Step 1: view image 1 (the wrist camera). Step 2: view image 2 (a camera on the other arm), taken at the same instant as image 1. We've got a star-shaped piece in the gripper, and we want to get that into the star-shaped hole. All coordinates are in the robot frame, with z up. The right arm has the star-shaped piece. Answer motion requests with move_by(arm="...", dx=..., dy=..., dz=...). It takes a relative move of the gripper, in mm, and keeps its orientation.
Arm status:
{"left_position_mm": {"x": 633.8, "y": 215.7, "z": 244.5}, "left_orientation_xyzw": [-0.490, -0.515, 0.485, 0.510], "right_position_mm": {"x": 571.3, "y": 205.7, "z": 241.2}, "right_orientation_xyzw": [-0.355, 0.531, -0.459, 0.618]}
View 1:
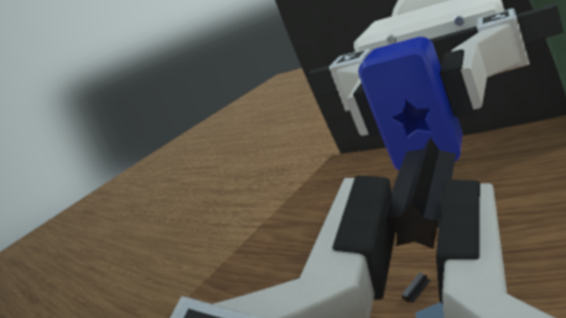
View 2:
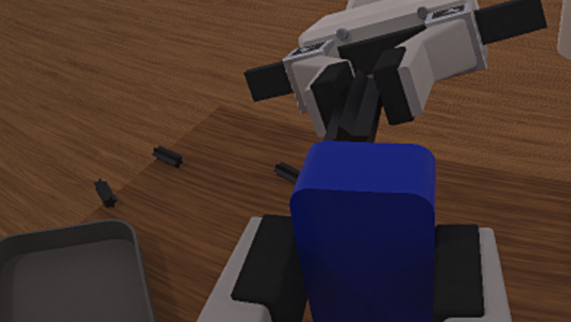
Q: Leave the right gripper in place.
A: move_by(arm="right", dx=0.0, dy=0.0, dz=0.0)
